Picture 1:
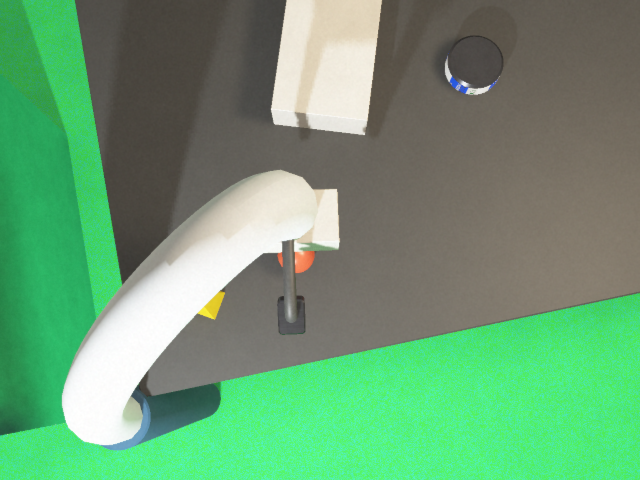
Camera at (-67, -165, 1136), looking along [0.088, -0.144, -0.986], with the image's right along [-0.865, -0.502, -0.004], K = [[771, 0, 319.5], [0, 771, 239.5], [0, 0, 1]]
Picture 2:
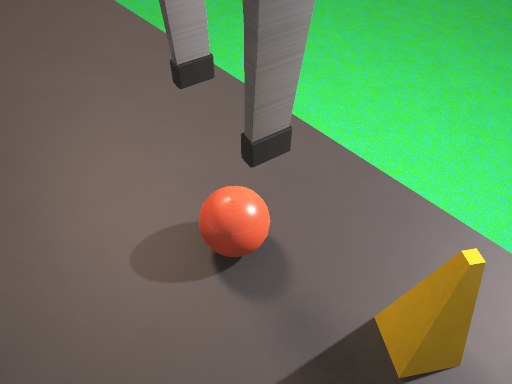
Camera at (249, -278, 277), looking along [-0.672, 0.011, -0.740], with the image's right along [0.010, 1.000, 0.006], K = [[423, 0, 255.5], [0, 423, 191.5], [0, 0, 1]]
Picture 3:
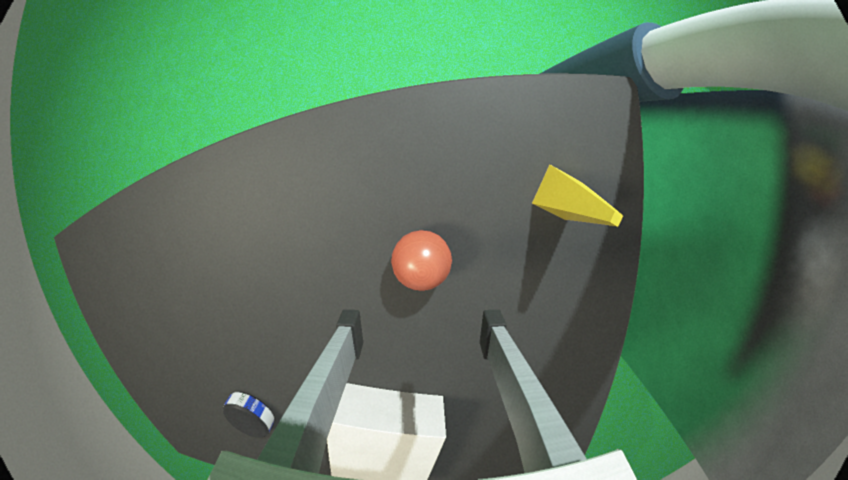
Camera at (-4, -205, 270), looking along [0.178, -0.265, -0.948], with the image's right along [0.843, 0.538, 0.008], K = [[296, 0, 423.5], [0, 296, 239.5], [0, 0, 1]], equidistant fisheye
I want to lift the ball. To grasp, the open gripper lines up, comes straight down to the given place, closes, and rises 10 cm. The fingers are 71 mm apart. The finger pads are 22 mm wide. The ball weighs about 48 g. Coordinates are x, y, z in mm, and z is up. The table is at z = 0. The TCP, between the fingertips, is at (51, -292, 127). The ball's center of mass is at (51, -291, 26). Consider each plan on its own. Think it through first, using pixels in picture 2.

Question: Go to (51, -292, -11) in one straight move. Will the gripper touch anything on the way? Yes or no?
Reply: Path of the gripper's tip: (226, 113) to (234, 250)
Height above the table: 127 mm to -11 mm
After 128 mm, a finger hits the table at (271, 268).
Answer: Yes

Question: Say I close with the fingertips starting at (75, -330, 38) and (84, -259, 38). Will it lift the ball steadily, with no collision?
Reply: Open fingertips: (177, 238) and (279, 248)
Their height above the table: 38 mm
Way in: clear.
The fingers overlap it by 9 mm from their tips.
They meet a corner or a slope.
That's too steep for friction to hold.
Answer: No

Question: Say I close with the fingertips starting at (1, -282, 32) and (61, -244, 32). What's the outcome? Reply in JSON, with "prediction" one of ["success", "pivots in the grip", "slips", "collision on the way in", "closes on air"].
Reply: Open fingertips: (246, 169) and (298, 226)
Their height above the table: 32 mm
Way in: clear.
The fingers overlap it by 7 mm from their tips.
They meet a corner or a slope.
That's too steep for friction to hold.
Answer: {"prediction": "slips"}
